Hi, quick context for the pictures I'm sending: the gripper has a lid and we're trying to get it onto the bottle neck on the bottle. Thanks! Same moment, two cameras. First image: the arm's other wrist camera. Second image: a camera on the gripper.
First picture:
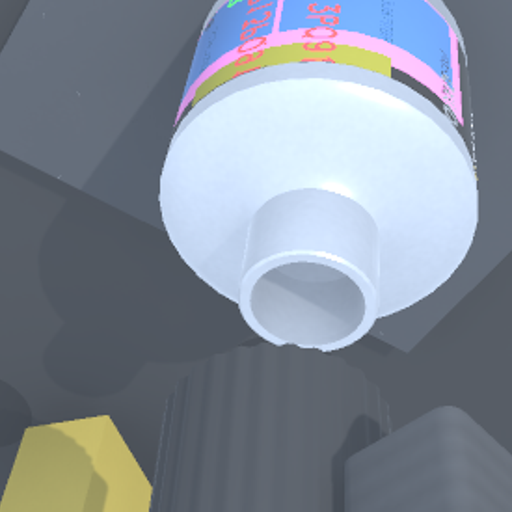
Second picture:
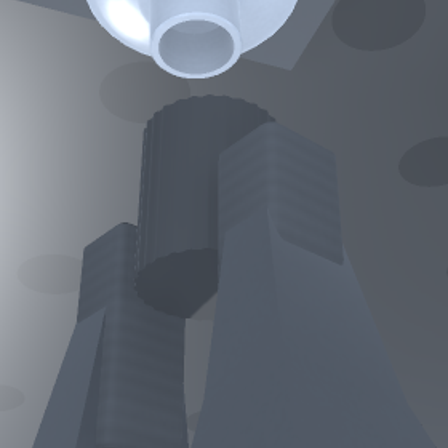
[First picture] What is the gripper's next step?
Swing the lid's rear end 3.4° left and 3.7° to the far side, pivoting on its leading end. Move the lid 2 mm right and 2 mm to the far side. Then guide it straight on.
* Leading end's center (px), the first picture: (277,427)
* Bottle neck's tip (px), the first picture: (307,304)
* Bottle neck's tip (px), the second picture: (196,47)
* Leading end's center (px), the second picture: (213,138)
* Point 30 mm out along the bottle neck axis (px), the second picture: (204,213)
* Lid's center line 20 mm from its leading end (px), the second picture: (211,266)
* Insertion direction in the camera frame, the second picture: [-0.10, -0.76, 0.64]
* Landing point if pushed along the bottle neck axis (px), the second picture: (208,55)
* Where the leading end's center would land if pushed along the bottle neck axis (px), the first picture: (292,289)
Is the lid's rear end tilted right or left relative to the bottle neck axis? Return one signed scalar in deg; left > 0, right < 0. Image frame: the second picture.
+3.2
